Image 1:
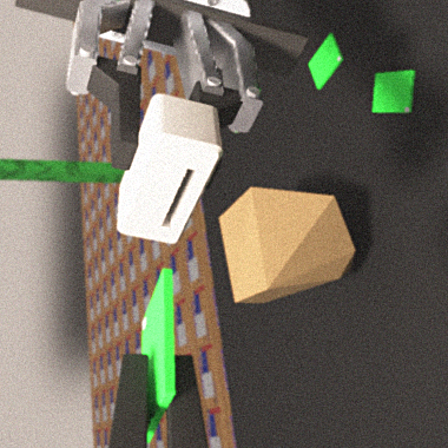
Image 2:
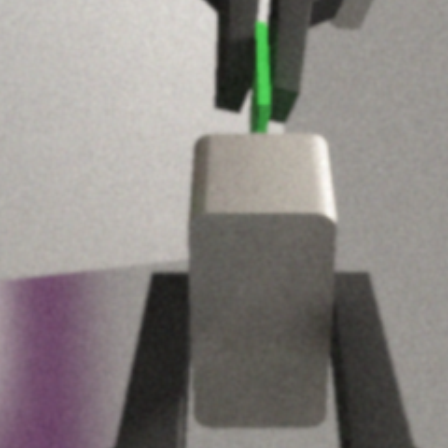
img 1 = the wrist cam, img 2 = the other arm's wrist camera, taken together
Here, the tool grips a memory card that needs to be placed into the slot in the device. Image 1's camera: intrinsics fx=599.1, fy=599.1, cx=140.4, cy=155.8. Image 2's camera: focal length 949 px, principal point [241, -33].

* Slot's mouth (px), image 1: [179, 200]
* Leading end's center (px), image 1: [156, 296]
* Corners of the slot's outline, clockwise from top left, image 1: [187, 168], [198, 171], [171, 229], [161, 227]
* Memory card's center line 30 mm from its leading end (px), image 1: [156, 410]
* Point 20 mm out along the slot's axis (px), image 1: [181, 254]
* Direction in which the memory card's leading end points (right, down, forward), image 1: [0.02, -0.66, 0.75]
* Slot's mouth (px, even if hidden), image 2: [234, 240]
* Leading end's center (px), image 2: [259, 157]
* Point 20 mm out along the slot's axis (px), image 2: [234, 162]
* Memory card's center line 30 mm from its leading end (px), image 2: [257, 72]
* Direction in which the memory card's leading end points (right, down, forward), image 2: [0.00, 0.44, -0.90]
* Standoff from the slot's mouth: 29.9 mm
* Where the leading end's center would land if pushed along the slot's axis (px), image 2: [263, 270]
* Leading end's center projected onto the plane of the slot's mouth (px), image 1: [157, 211]

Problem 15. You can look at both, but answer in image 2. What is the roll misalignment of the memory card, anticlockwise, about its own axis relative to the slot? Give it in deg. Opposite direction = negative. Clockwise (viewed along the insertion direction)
3.6

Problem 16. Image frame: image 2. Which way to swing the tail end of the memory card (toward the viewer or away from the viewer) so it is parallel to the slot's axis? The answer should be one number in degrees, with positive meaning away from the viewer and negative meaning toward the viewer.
0.0

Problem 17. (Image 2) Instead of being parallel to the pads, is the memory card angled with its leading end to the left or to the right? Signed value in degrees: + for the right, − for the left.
0.0

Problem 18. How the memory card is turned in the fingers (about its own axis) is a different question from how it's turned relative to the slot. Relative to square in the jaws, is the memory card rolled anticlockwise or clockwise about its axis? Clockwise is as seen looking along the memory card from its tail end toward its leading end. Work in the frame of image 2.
Clockwise

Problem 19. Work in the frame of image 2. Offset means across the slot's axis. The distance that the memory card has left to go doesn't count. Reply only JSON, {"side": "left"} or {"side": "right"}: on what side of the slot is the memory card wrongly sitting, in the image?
{"side": "right"}

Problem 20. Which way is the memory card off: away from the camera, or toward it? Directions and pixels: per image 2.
away

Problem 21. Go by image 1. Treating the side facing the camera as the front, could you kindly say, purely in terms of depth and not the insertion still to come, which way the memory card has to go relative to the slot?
Toward the front

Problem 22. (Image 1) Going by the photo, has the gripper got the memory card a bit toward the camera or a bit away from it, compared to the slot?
A bit away from the camera, 4.7 mm.
